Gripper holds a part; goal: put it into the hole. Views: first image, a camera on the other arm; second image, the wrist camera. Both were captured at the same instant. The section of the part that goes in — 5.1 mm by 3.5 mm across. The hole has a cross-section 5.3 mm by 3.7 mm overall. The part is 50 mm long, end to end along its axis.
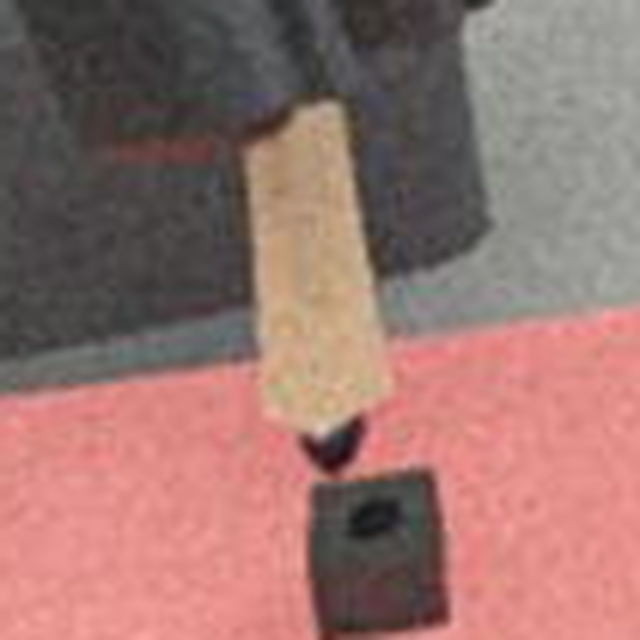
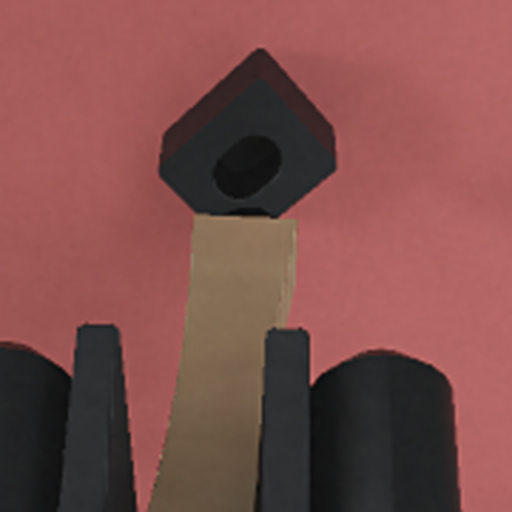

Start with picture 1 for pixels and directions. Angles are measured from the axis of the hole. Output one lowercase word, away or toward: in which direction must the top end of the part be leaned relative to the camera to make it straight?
toward

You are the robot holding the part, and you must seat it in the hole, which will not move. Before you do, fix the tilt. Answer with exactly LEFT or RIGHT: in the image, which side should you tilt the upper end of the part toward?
LEFT

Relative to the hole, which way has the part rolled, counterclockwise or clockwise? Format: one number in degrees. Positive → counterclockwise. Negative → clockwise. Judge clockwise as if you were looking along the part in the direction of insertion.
-43

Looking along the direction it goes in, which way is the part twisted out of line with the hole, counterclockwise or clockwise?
It's twisted 43° clockwise out of line.

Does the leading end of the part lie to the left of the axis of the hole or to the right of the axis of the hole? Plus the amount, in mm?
1.6 mm left

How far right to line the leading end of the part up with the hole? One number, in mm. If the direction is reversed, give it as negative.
+1.6

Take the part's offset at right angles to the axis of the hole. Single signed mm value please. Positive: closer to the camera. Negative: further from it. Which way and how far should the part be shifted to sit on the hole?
1.5

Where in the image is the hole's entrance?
(371, 517)

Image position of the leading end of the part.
(336, 466)

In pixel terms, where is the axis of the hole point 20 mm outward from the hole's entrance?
(325, 259)

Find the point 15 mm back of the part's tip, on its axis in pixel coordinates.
(311, 266)

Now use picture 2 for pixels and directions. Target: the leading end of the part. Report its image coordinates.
(250, 220)

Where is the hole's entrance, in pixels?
(247, 169)

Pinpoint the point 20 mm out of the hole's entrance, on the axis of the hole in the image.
(244, 311)

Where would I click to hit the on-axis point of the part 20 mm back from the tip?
(226, 372)

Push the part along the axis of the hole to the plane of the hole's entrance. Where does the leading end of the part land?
(250, 197)

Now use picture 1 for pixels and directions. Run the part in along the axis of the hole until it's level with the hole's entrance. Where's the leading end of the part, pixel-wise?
(345, 510)
